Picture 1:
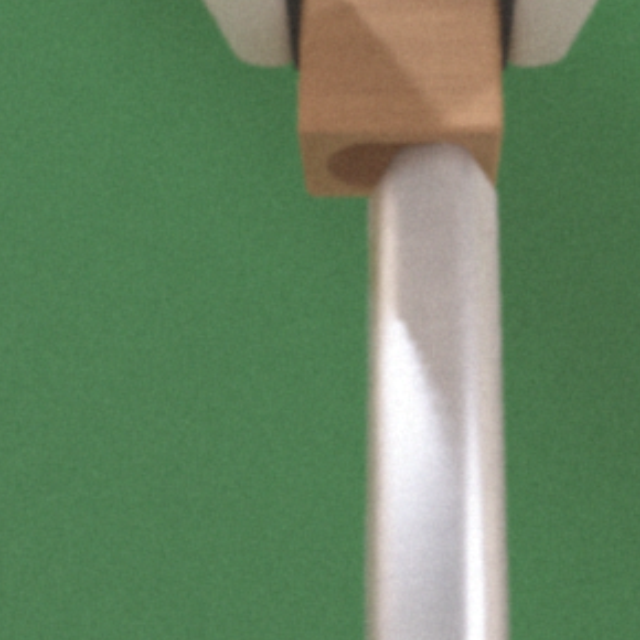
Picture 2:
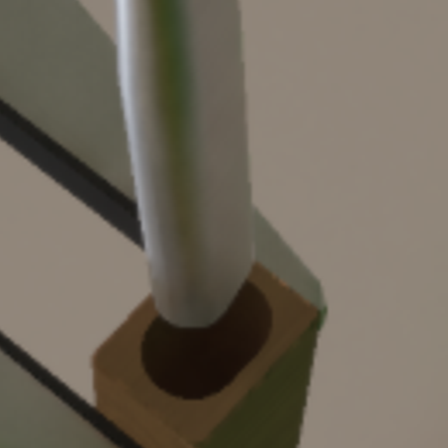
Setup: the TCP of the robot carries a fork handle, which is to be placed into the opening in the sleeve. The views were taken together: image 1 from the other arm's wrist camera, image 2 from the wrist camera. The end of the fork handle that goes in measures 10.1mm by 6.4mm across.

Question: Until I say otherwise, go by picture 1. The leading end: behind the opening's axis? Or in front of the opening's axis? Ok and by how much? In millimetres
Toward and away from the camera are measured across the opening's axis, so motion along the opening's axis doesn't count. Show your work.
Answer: Picture 1: leading end at (432, 157), opening at (400, 166)
Picture 2: leading end at (205, 295), opening at (206, 335)
Let g be the gap along the axis, d the offset away from picture 1's camera, and s the offset to the right in picture 1
s ≈ 2.6 mm
In picture 1 it looks -0.7 mm out along the axis: 0.89 g + 0.45 d - 0.01 s = -0.7
In picture 2 it looks -0.2 mm across the axis (right is positive): 0.8 d + 0.61 s = -0.2
Solving: g = 0.4 mm, d = -2.2 mm
=> In front, 2.2 mm
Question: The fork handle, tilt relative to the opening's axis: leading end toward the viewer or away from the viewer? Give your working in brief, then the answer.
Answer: If it were straight, the fork handle would be seen about 63° from end-on
It's seen about 58° from end-on
Its back end leans 63 - 58 = 5° toward the viewer, so its leading end points away from the viewer
=> Away
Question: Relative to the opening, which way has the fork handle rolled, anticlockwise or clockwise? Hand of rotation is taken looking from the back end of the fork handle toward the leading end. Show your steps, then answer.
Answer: Across its leading end, its midline runs from (394, 160) to (469, 153)
Matched to the opening, that would run from (394, 157) to (469, 157)
So it's rolled about 11° anticlockwise
=> Anticlockwise
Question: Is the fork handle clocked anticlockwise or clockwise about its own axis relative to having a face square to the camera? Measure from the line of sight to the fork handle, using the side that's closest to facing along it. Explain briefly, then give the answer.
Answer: Across its leading end, its midline runs from (394, 160) to (469, 153)
Square to the camera, that would run from (394, 157) to (470, 156)
So it's rolled about 10° anticlockwise
=> Anticlockwise
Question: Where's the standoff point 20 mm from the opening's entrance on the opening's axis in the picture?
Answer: (400, 401)
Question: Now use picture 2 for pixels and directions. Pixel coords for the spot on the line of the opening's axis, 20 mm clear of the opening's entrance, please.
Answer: (211, 234)
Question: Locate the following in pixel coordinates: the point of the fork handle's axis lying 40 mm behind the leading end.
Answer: (178, 30)
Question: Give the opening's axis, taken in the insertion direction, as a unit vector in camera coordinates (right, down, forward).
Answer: [0.05, 0.35, 0.93]
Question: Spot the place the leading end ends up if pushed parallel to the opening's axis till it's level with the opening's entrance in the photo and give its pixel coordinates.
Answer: (205, 297)
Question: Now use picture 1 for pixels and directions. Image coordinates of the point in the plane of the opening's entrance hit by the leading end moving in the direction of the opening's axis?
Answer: (432, 153)
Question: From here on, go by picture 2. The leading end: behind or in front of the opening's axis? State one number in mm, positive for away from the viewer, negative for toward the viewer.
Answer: 3.4
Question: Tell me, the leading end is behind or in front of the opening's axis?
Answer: Behind
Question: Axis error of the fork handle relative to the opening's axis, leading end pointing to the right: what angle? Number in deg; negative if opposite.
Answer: 4
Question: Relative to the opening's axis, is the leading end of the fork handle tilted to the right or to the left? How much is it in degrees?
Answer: Right, 4°
